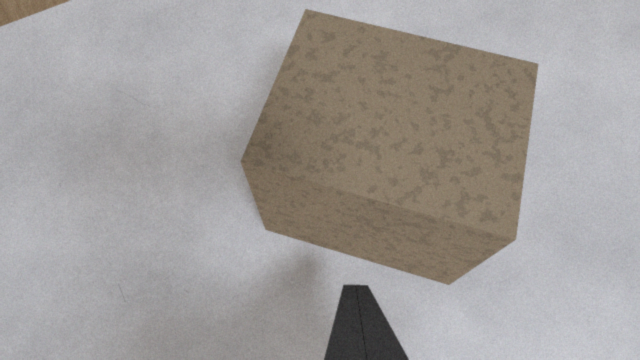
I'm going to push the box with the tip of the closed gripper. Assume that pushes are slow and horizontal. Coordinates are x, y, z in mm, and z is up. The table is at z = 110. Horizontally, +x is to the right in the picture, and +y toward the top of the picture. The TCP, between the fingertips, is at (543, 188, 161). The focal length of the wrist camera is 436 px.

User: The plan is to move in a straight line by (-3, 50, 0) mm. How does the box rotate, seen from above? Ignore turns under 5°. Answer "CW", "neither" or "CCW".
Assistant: CW

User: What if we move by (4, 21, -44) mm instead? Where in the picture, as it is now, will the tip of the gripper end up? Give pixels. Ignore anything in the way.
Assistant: (354, 260)

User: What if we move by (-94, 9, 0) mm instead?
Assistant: (40, 264)

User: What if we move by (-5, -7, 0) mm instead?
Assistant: (338, 320)
